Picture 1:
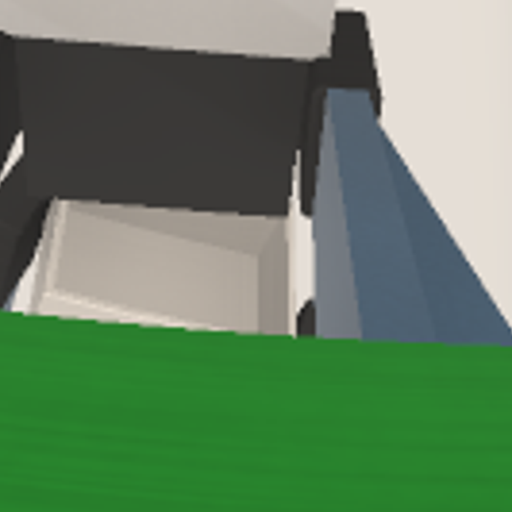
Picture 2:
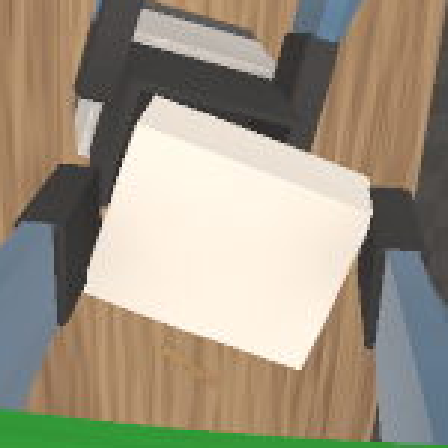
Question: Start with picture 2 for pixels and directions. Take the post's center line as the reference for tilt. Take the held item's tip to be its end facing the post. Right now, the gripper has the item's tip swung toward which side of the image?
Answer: Right
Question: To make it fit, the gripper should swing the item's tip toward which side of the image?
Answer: Left
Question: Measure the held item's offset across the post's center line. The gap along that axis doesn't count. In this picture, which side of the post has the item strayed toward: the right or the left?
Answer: It has strayed toward the right.
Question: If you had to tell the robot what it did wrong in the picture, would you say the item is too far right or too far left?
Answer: I'd say it's too far right.
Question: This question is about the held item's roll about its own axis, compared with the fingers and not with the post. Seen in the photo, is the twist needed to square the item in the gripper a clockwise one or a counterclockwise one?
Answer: It's a counterclockwise twist.
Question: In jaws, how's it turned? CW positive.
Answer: +18°
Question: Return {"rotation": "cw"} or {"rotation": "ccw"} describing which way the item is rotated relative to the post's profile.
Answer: {"rotation": "cw"}
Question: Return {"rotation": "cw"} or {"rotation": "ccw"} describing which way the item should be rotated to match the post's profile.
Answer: {"rotation": "ccw"}
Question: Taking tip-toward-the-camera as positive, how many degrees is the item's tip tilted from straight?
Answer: -9 degrees
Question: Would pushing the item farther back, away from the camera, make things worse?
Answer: Yes
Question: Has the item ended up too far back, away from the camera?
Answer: Yes
